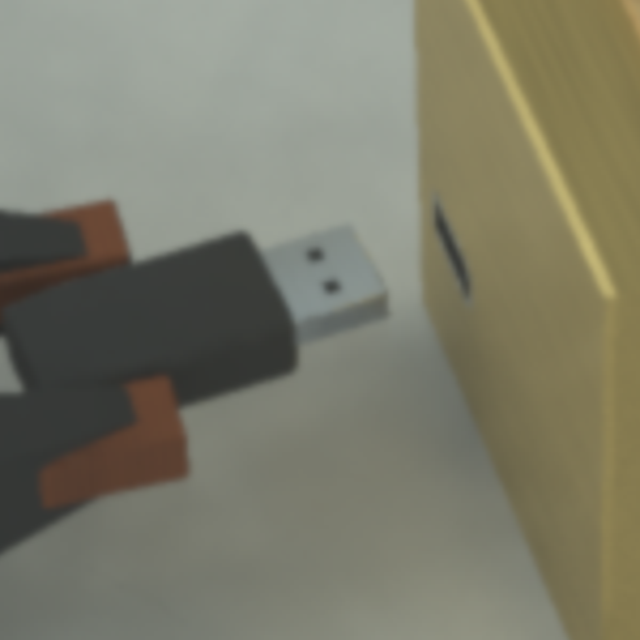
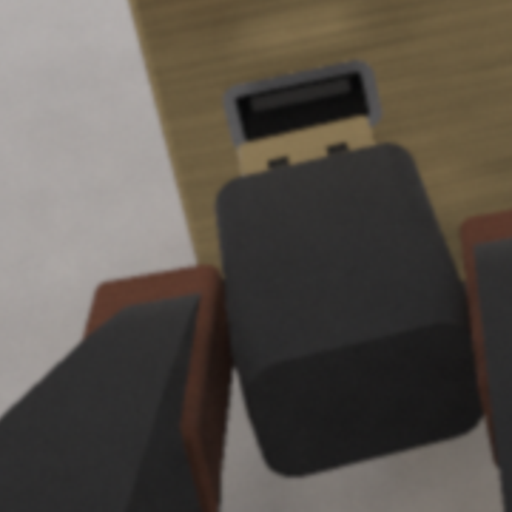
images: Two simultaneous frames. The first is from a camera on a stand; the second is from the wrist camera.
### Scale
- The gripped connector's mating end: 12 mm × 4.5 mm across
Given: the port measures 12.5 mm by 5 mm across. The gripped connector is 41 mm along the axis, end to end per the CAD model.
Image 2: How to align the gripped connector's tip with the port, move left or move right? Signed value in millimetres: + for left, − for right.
0.1
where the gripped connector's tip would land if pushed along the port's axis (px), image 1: (452, 250)
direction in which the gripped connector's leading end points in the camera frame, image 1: [0.91, -0.29, 0.31]
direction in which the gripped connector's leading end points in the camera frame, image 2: [-0.16, -0.30, 0.94]

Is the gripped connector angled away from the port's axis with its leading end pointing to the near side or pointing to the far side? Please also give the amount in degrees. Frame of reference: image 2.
1 degree to the far side
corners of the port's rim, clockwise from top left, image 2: (233, 96), (360, 70), (371, 116), (245, 142)

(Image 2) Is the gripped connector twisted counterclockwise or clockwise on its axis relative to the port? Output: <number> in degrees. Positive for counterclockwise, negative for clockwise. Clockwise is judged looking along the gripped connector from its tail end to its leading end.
-1
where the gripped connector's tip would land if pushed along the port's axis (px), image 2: (303, 107)
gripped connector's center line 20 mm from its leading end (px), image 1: (206, 320)

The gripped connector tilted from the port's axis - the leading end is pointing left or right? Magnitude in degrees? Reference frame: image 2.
5 degrees left

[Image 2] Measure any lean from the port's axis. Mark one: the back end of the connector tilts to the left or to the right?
right
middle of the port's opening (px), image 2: (302, 106)
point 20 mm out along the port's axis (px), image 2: (307, 201)
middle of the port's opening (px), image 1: (452, 249)
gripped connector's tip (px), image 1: (370, 269)
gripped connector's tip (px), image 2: (306, 151)
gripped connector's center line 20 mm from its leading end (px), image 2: (331, 254)

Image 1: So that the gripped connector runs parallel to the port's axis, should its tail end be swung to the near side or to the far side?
far side

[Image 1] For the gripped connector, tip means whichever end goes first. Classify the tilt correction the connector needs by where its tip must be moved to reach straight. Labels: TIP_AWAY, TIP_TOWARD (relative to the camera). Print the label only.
TIP_TOWARD
